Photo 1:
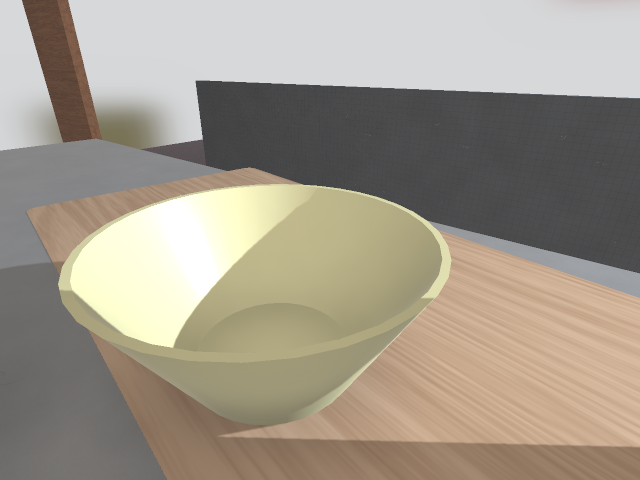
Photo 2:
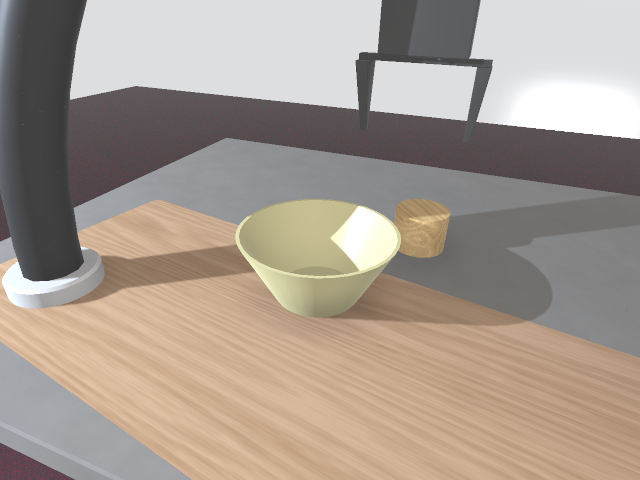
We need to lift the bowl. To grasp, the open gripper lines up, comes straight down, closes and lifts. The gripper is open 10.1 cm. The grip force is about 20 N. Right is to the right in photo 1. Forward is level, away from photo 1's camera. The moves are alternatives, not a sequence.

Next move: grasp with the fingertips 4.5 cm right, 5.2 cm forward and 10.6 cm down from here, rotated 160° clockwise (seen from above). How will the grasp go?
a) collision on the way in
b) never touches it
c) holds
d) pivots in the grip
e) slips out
d

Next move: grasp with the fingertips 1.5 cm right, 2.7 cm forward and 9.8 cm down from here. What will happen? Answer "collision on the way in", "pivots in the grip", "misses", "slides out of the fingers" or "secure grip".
collision on the way in

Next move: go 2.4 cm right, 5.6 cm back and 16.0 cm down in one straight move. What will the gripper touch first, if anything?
The cylinder
